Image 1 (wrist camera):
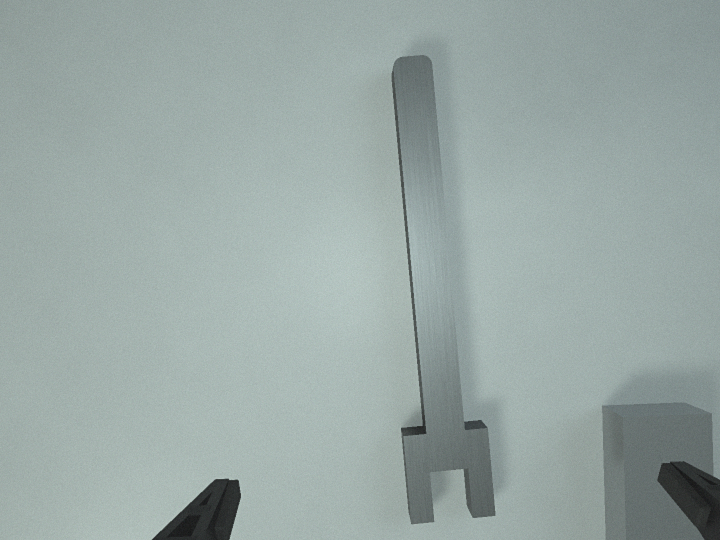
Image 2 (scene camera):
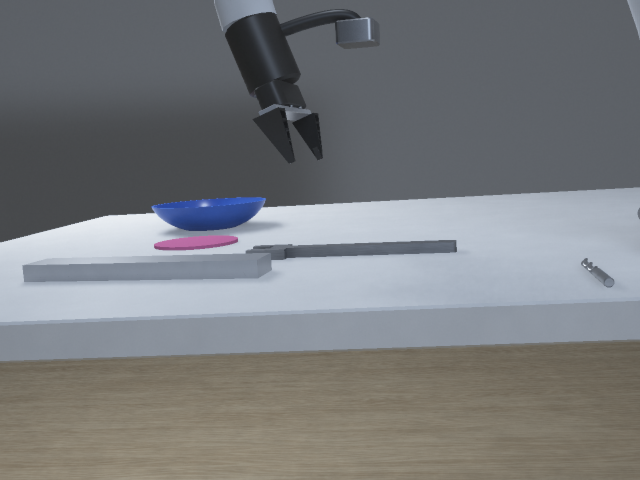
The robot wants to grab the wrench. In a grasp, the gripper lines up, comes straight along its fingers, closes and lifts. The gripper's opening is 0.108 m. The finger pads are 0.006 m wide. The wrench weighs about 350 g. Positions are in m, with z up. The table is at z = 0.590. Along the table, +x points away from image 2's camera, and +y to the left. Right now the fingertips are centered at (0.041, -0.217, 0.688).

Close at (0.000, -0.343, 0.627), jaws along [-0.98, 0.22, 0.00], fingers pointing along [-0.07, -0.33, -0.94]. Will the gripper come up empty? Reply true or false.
true
